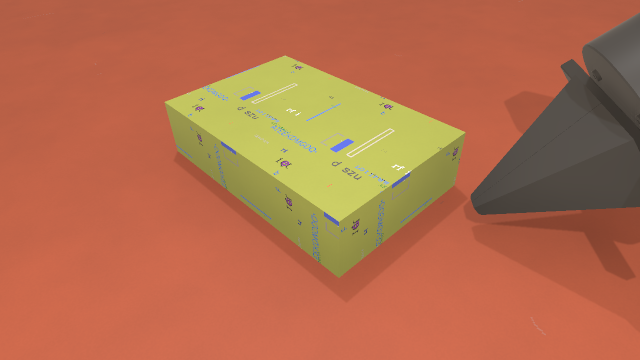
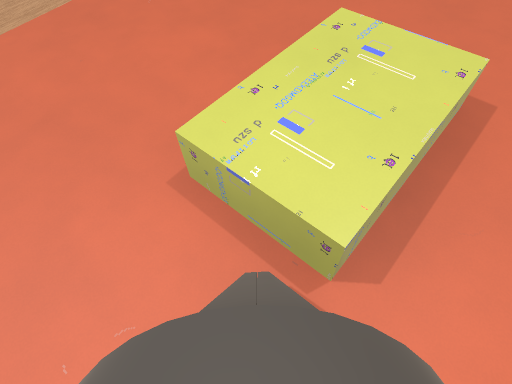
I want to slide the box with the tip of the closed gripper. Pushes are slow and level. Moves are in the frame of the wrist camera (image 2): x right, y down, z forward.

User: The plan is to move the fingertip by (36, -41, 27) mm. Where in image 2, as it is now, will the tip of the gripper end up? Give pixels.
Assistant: (336, 170)

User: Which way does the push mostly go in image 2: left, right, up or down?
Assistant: up

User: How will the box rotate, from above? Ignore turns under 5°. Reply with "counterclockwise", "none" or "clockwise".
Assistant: counterclockwise

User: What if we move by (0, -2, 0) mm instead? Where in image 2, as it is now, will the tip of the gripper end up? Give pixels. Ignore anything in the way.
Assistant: (257, 271)

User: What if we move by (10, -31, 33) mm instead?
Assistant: (278, 192)

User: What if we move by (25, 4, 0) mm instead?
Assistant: (325, 288)

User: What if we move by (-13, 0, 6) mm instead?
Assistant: (223, 273)
